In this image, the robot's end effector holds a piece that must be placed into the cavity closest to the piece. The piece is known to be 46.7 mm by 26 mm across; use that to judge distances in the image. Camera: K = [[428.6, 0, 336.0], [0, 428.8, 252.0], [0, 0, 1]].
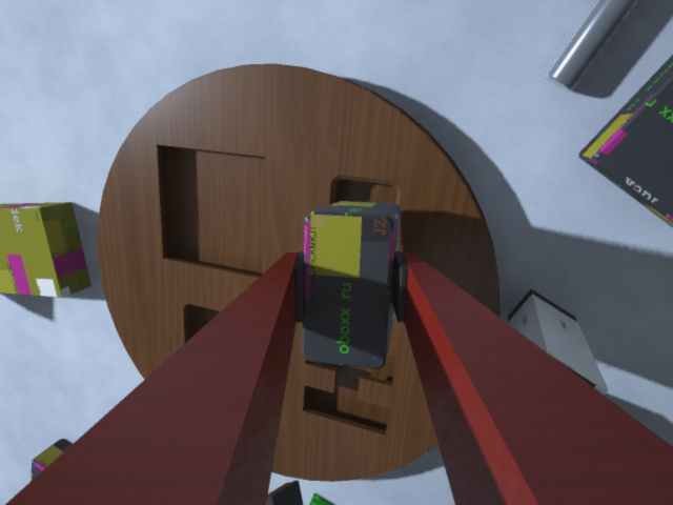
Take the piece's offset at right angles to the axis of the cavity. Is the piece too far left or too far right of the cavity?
right
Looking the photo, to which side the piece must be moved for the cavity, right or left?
Left
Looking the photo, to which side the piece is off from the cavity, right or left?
Right
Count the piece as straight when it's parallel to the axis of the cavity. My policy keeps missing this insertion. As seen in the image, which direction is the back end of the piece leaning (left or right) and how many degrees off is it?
Right, 8 degrees
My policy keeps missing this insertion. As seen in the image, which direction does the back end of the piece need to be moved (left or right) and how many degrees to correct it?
Left, 8 degrees
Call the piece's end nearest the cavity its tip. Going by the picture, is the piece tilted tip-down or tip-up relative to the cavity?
tip-down
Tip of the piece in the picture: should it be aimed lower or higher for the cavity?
higher
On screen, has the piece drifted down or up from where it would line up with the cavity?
Down
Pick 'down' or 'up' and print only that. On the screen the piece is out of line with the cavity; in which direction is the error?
down
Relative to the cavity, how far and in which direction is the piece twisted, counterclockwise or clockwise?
It's twisted 4° counterclockwise.
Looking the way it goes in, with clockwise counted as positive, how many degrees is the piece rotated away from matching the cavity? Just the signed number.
-4
